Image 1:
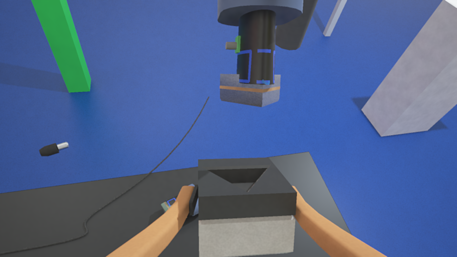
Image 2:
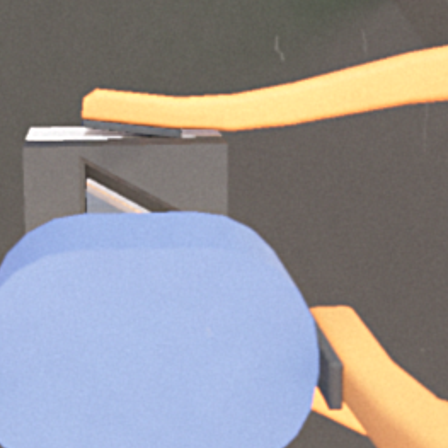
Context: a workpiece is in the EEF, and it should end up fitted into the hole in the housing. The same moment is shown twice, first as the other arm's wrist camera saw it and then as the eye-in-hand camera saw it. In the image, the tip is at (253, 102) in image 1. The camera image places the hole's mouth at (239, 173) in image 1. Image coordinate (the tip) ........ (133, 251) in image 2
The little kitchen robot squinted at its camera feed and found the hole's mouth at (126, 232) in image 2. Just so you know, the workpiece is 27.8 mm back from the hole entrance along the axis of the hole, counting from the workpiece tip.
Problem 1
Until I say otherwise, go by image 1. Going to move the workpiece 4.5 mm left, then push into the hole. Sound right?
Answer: Yes. It's already straight, so go ahead.
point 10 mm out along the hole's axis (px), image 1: (240, 148)
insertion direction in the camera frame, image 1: [-0.01, 0.98, 0.21]
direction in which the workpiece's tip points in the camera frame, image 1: [-0.02, 0.98, 0.20]
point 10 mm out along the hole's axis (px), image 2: (128, 247)
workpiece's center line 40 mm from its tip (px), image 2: (143, 346)
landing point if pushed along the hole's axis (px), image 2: (128, 209)
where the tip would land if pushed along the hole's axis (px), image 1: (251, 173)
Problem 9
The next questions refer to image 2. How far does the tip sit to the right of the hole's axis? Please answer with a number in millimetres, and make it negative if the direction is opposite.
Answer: +0.3
